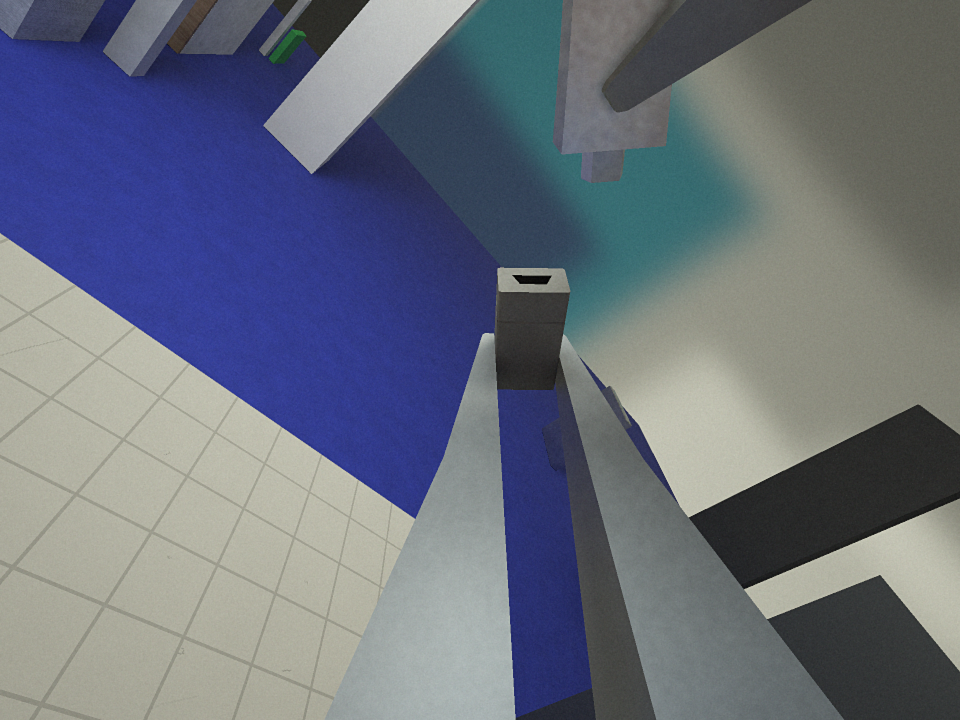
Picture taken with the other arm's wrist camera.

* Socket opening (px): (532, 279)
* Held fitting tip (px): (603, 179)
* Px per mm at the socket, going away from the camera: 3.0
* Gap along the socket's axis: 0.0168 m
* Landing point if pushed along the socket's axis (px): (585, 272)
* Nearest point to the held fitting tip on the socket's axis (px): (542, 185)
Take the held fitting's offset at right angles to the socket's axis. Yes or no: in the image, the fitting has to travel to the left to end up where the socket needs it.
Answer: Yes
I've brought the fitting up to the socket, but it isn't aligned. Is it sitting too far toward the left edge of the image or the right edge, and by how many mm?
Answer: The right edge, 9.2 mm
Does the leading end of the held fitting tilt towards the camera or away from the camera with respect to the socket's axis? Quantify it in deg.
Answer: 4° towards
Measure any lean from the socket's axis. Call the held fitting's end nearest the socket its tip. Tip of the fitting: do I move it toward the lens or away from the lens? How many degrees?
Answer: Away from the lens, 4°
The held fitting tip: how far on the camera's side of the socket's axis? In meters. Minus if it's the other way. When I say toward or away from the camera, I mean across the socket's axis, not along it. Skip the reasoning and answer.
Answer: -0.0046
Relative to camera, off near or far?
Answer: Far
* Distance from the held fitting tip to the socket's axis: 0.0103 m
